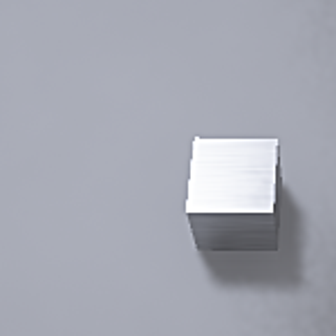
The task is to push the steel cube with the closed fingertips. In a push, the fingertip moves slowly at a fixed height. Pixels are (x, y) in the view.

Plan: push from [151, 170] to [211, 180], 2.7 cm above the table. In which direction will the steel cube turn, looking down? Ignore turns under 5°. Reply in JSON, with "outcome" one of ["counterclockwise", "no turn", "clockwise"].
{"outcome": "no turn"}

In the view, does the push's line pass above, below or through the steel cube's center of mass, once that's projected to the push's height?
Through it

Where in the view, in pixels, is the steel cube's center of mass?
[236, 195]

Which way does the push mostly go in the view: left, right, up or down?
right
